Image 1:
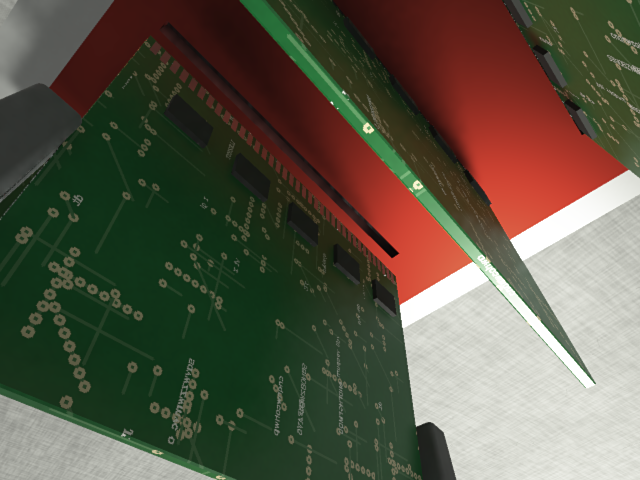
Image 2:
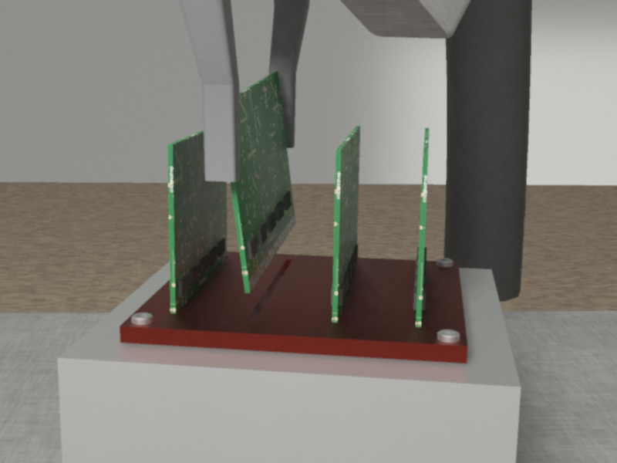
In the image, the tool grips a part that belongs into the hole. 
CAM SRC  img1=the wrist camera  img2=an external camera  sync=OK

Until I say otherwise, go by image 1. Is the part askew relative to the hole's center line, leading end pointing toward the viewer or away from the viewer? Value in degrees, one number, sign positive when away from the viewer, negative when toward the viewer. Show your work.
Leading end at [295, 181]
50 mm back along its center line: [272, 410]
If it were straight, that would be at [279, 379]
The difference has a component of 34.3 px away from the viewer
At about 4.82 px/mm, that's 34.3 / 4.82 = 7.1 mm
Its back end leans asin(7.1 / 50) = 8° that way, so its leading end points toward the viewer
Answer: -8

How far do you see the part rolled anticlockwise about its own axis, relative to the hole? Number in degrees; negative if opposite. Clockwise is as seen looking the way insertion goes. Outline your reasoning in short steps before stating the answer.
Across its leading end, its midline runs from [155, 45] to [389, 273]
Matched to the hole, that would run from [149, 52] to [395, 270]
So it's rolled about 3° clockwise
Answer: -3

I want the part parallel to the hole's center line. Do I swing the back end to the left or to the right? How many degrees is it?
Right, 1°
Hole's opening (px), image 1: [297, 158]
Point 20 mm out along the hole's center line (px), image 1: [293, 203]
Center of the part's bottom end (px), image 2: [273, 254]
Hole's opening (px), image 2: [273, 285]
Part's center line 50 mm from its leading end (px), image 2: [255, 115]
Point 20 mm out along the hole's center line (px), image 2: [273, 230]
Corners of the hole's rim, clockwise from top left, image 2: [286, 259], [292, 260], [257, 317], [249, 316]
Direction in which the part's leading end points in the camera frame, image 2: [0.11, 0.95, 0.28]
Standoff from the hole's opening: 11.3 mm
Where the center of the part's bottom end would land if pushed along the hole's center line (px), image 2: [273, 285]
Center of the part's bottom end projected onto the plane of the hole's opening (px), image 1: [297, 158]

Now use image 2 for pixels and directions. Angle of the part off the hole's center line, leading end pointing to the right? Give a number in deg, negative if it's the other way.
7
